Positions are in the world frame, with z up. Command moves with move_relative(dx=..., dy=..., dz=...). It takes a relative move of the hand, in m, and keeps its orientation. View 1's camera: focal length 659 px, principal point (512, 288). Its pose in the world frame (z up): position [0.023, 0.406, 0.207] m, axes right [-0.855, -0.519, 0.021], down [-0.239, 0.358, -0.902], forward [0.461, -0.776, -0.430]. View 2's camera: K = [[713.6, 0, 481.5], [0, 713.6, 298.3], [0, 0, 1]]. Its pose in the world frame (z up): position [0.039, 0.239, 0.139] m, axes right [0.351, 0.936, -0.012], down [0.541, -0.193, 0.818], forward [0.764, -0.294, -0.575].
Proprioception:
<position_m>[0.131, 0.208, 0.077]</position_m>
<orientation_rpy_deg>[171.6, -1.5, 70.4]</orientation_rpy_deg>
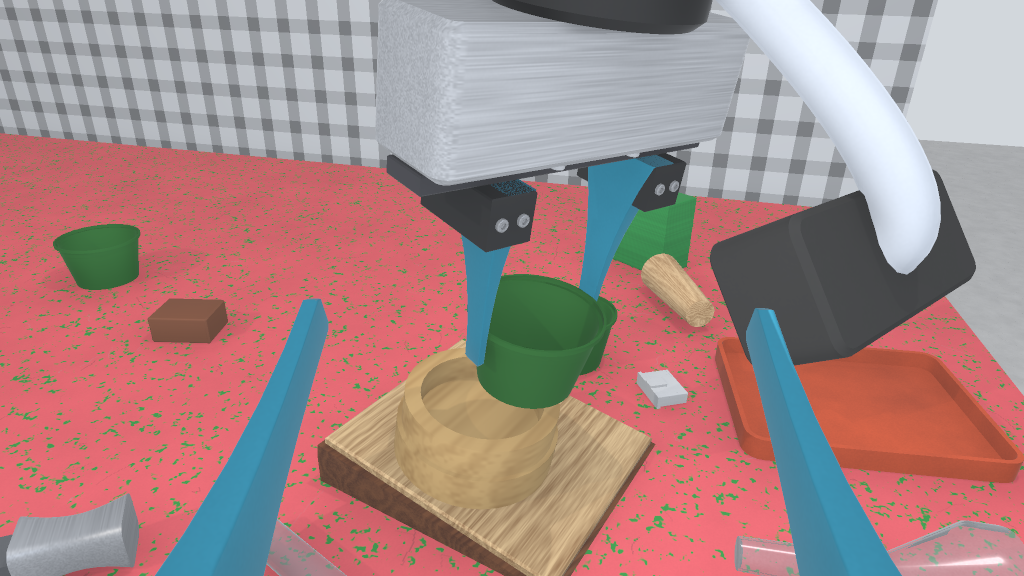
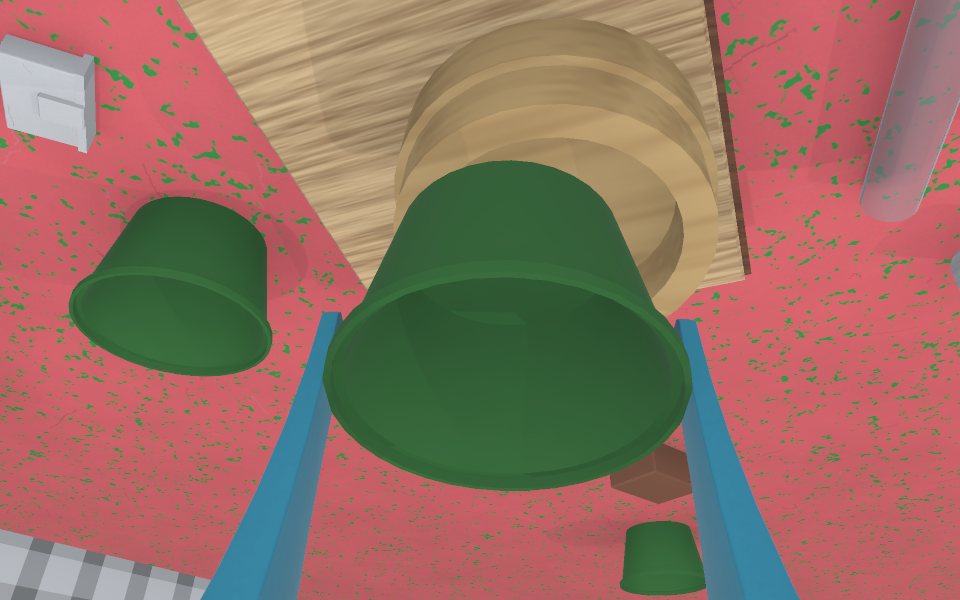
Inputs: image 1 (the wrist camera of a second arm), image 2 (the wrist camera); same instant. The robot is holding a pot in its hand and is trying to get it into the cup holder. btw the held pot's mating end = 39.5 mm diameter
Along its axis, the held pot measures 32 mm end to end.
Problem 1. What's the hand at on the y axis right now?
0.208
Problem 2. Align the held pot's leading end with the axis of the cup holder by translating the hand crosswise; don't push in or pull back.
move_relative(dx=0.015, dy=0.004, dz=0.003)
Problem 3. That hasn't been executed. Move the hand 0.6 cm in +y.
move_relative(dx=0.000, dy=0.006, dz=0.000)
